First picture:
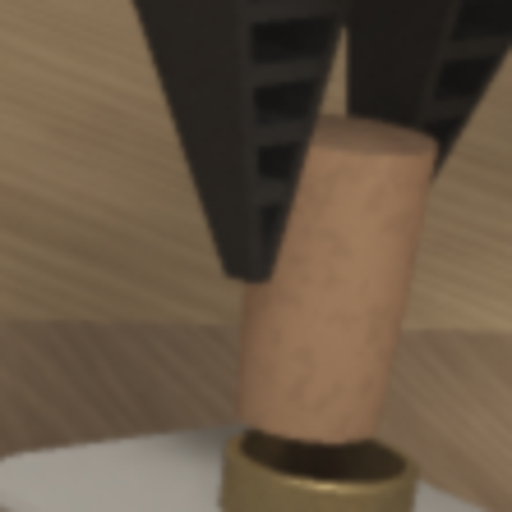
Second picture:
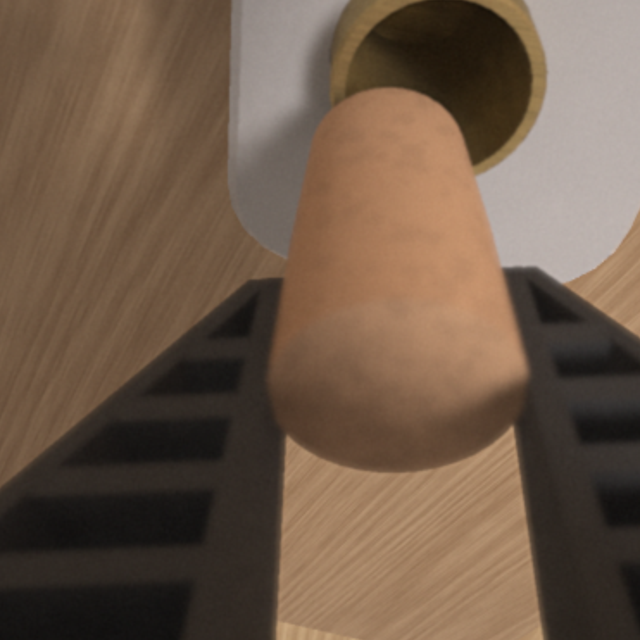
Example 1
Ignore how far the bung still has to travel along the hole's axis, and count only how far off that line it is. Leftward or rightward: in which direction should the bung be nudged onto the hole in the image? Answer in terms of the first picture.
Rightward
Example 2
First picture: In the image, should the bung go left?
No
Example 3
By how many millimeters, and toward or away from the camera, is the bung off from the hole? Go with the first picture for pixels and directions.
8.7 mm away from the camera.
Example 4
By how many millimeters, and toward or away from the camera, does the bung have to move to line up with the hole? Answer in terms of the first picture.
8.7 mm toward the camera.
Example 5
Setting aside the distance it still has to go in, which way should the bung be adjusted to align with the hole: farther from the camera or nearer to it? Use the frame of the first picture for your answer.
Nearer
